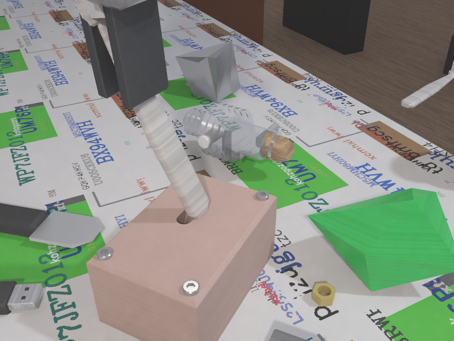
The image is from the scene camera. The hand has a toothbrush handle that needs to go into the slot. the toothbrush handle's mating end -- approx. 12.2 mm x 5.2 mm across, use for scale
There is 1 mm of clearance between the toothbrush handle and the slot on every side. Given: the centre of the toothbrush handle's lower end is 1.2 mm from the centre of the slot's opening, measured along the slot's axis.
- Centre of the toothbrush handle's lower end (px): [201, 213]

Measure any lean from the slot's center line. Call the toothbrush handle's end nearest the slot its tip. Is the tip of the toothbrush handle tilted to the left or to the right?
The tip is tilted to the right.

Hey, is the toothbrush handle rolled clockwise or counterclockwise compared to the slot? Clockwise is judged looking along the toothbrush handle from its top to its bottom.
Clockwise

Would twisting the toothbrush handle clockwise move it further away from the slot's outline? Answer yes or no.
Yes
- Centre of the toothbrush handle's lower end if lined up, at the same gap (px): [188, 212]

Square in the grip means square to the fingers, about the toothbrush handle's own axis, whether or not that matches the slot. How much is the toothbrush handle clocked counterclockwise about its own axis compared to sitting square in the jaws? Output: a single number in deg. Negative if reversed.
-4

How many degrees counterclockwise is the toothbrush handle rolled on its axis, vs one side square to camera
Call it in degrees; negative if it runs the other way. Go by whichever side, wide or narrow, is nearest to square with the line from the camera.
27
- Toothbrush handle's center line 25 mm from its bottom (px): [179, 170]
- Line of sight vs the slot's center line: 52°
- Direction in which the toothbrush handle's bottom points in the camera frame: [0.33, 0.76, 0.56]
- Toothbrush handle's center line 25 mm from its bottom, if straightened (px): [199, 166]
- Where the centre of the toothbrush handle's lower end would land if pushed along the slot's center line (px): [201, 215]

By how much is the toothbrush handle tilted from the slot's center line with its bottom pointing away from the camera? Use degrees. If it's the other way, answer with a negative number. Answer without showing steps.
1

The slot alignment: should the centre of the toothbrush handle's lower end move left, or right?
Left

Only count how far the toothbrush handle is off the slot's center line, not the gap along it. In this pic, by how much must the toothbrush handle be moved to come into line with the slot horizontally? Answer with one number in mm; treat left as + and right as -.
+5.7 mm
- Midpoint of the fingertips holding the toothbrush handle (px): [134, 93]
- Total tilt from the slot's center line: 19°
